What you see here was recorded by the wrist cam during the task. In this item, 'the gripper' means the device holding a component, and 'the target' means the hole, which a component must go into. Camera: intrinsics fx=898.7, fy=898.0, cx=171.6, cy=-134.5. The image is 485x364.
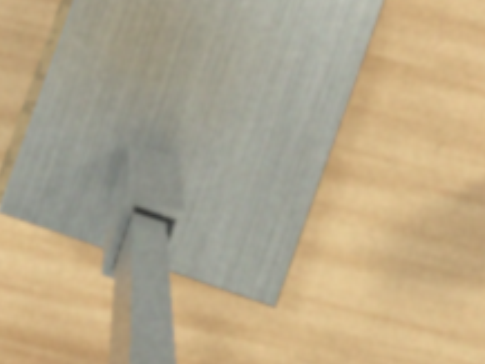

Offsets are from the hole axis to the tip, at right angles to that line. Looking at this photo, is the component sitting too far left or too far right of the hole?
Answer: It's sitting too far left.
